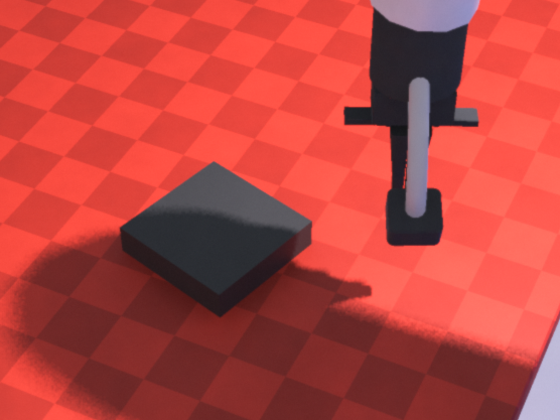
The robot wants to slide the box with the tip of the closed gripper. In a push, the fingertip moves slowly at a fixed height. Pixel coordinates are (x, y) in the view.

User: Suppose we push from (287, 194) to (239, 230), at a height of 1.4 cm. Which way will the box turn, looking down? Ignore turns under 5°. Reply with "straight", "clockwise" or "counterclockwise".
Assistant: clockwise
